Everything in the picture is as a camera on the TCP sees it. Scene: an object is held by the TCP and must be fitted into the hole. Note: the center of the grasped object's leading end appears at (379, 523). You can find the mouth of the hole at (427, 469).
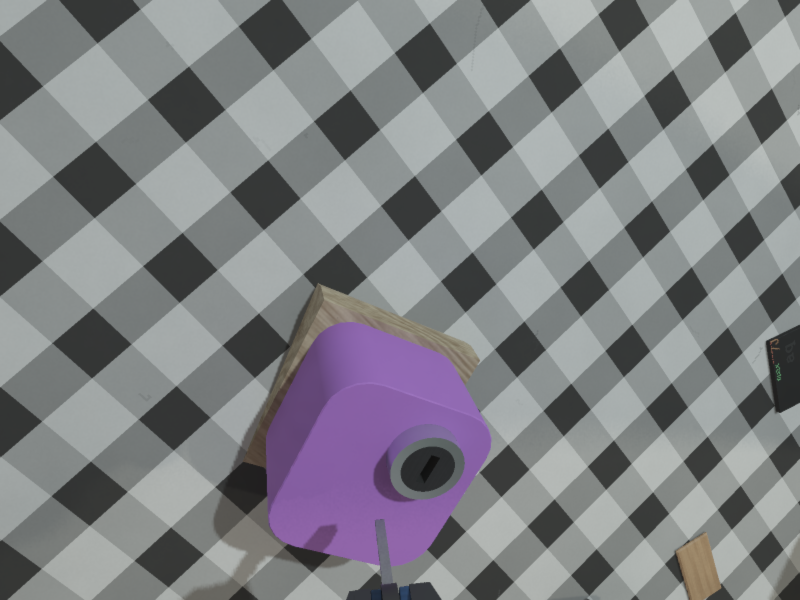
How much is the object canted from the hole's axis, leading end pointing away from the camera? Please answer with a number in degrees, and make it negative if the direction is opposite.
1
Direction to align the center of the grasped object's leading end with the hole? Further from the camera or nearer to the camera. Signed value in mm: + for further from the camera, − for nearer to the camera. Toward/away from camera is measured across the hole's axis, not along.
-2
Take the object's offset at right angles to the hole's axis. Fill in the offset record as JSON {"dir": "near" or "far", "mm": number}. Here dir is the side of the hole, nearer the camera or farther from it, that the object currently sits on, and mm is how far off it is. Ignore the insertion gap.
{"dir": "far", "mm": 2}
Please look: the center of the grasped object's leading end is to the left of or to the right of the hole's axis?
left
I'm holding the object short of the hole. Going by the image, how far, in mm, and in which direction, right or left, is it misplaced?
15 mm, left
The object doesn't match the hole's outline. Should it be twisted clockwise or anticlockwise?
clockwise
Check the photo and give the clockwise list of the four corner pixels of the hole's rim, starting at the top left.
(431, 454), (440, 457), (424, 483), (415, 481)
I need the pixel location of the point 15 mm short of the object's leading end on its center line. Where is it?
(386, 574)
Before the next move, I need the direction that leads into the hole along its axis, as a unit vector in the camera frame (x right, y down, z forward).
[-0.20, -0.41, 0.89]
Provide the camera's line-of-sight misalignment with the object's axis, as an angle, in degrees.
44°
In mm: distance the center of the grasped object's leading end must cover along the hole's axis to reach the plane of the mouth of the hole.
10 mm
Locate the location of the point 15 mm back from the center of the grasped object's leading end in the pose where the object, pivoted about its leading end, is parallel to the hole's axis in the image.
(391, 574)
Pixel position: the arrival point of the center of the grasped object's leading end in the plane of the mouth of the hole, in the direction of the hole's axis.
(372, 494)
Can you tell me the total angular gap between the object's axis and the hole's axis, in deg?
5°
